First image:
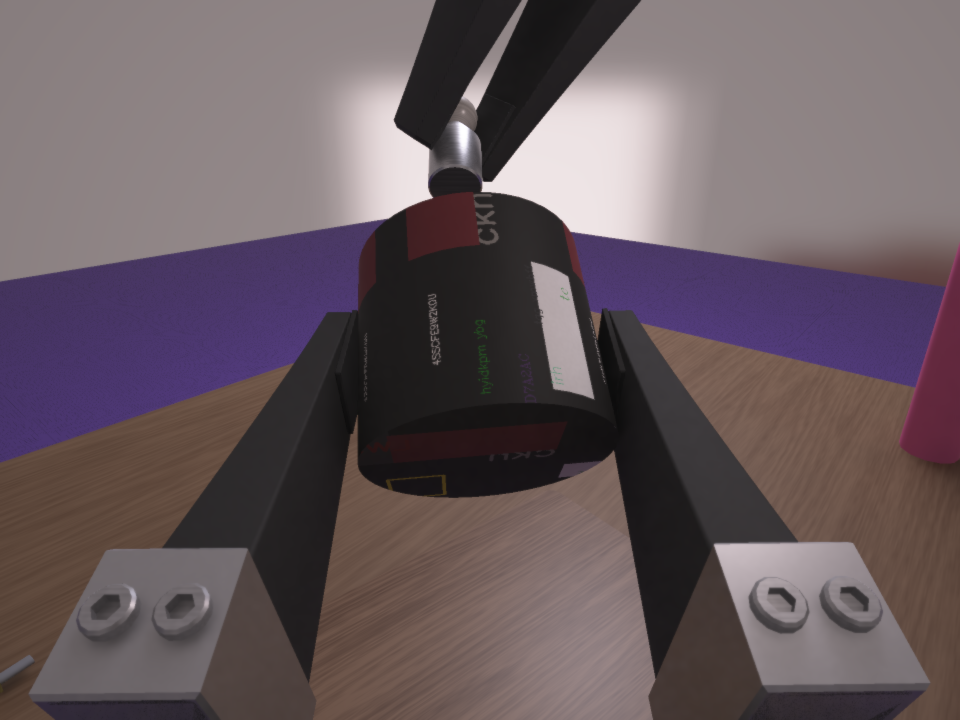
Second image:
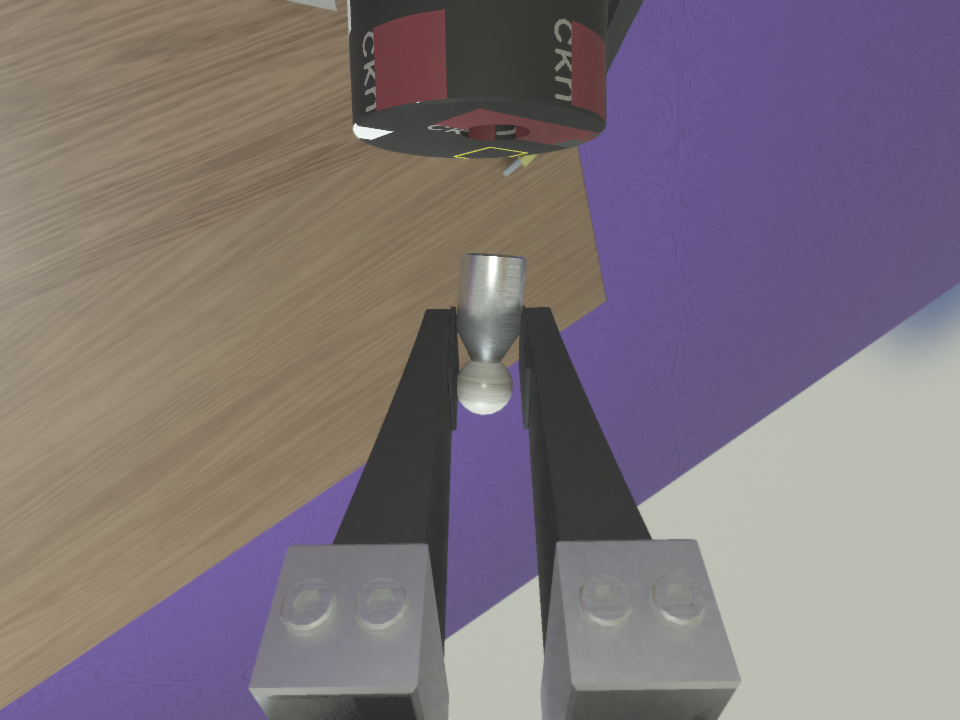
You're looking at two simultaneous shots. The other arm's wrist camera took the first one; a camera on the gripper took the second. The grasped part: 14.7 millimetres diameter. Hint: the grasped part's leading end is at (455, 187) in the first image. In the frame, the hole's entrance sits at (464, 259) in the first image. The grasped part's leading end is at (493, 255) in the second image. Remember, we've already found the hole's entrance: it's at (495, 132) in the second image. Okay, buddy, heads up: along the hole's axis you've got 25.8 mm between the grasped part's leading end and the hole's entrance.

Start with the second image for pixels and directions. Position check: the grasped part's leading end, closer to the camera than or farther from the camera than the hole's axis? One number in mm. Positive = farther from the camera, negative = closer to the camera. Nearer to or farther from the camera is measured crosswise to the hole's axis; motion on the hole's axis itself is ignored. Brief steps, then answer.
The second image: leading end at (493, 255), hole at (495, 132)
The first image: leading end at (455, 187), hole at (464, 259)
Let g be the gap along the axis, d the offset away from the second image's camera, and s the offset to the right in the second image
s ≈ -0.9 mm
In the second image it looks 25.5 mm out along the axis: 0.98 g + 0.22 d = 25.5
In the first image it looks -0.3 mm across the axis (right is positive): -0.71 d - 0.7 s = -0.3
Solving: g = 25.7 mm, d = 1.3 mm
Answer: 1.3
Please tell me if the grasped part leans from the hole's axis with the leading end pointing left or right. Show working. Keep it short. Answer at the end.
Leading end at (493, 255)
30 mm back along its center line: (483, 388)
If it were straight, that would be at (495, 388)
The difference has a component of 11.7 px left
At about 4.38 px/mm, that's 11.7 / 4.38 = 2.7 mm
Its rear end leans asin(2.7 / 30) = 5° that way, so its leading end points right
Answer: Right
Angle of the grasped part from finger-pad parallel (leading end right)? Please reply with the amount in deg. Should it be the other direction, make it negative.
5
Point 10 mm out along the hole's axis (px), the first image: (460, 228)
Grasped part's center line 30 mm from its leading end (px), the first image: (455, 117)
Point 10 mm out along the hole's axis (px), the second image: (496, 181)
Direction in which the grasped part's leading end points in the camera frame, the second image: [0.07, -0.99, -0.13]
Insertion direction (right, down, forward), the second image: [-0.02, -0.99, -0.14]
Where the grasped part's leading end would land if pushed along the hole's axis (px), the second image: (491, 134)
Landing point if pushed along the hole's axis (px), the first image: (463, 263)
